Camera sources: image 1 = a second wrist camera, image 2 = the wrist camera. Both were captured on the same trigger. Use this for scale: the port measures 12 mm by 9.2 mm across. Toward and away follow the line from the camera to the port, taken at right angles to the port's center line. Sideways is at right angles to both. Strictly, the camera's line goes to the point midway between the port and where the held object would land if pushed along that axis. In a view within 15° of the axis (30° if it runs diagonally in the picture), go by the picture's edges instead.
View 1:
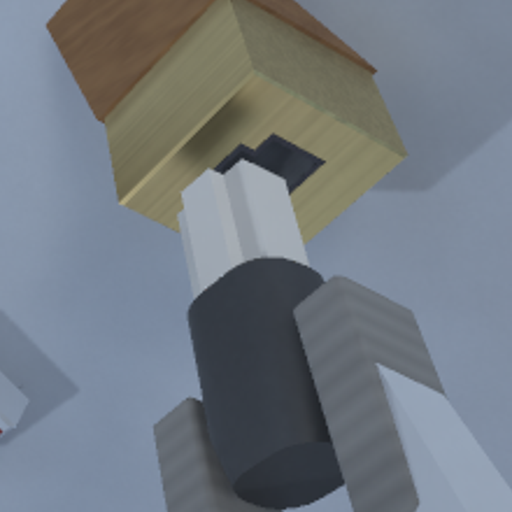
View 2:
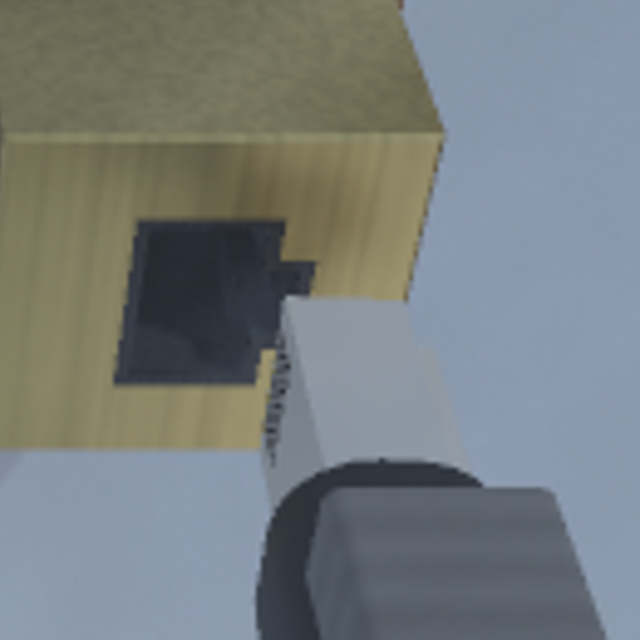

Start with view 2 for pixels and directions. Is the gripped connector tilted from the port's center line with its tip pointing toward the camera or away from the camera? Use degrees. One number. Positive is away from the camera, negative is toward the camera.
5

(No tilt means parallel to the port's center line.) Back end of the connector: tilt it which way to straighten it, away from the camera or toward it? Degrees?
Away from the camera, 5°
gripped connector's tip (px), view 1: (229, 195)
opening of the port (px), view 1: (261, 182)
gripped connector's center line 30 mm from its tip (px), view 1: (283, 419)
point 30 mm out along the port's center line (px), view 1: (322, 377)
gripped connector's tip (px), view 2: (329, 374)
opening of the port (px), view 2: (197, 304)
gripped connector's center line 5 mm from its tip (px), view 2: (343, 433)
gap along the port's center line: 6.0 mm
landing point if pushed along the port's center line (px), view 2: (308, 302)
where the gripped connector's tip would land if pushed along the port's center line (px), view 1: (220, 161)
